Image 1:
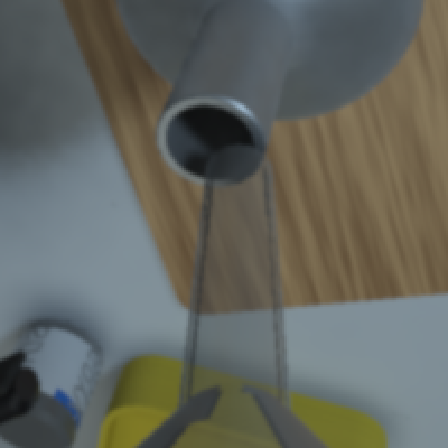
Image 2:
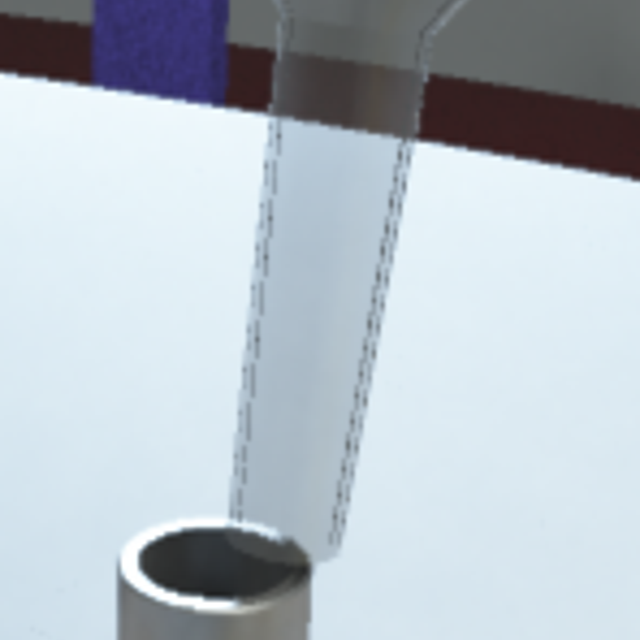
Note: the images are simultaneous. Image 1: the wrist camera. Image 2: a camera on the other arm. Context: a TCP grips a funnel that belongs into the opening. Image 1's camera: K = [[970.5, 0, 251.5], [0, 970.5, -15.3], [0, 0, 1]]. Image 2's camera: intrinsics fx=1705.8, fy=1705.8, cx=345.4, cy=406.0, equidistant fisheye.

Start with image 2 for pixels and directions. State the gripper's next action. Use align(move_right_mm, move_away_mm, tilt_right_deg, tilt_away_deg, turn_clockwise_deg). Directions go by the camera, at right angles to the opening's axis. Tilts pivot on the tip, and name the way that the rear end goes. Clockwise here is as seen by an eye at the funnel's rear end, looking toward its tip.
align(-5.7, -1.2, -6, -8, 0)
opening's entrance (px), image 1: [209, 143]
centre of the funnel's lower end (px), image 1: [239, 172]
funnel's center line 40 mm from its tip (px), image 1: [234, 398]
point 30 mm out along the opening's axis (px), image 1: [158, 290]
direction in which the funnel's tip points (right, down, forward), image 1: [0.00, -0.44, 0.90]
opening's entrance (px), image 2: [214, 561]
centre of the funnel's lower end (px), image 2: [283, 542]
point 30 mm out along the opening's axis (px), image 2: [222, 217]
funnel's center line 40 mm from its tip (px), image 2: [350, 67]
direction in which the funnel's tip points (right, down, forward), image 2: [-0.14, 0.96, 0.26]
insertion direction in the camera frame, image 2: [-0.05, 0.92, 0.39]
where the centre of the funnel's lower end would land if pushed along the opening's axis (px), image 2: [282, 556]
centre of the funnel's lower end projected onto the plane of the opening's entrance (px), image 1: [240, 166]
